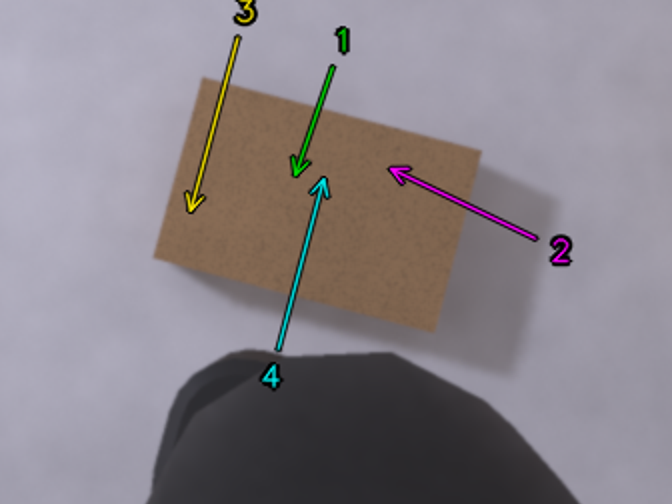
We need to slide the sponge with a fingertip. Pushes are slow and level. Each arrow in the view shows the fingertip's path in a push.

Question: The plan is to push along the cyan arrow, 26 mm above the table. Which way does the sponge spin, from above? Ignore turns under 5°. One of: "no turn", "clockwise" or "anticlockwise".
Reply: no turn
